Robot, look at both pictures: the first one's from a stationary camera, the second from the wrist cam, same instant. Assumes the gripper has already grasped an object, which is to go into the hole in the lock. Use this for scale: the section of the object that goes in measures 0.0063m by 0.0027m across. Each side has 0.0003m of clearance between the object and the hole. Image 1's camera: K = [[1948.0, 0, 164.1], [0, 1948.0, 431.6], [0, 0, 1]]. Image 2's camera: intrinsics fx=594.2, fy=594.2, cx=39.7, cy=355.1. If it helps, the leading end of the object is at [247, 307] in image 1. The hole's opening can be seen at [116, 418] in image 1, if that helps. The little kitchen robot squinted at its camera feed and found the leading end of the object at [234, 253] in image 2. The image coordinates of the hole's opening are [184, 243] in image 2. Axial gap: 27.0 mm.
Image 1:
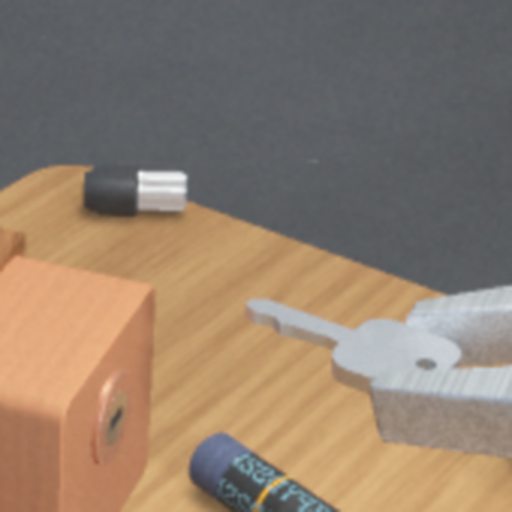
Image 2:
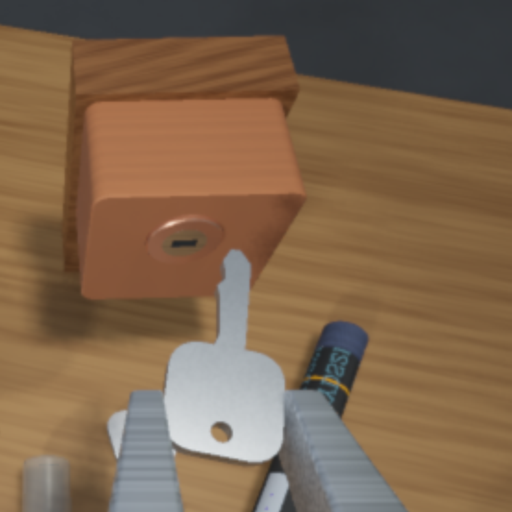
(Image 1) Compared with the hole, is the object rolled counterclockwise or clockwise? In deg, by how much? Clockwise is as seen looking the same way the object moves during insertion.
0 deg
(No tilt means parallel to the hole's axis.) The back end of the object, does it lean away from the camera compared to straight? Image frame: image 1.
No
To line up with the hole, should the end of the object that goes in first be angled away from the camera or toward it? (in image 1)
toward
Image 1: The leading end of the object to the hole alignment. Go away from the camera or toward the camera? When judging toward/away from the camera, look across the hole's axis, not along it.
away
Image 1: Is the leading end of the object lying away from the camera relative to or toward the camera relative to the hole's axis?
toward
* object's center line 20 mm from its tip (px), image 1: [336, 340]
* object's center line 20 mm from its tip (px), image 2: [226, 340]
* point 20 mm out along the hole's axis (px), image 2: [194, 306]
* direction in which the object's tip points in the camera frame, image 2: [0.20, -0.89, 0.41]
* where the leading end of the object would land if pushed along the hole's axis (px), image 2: [213, 152]
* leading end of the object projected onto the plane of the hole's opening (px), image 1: [119, 280]
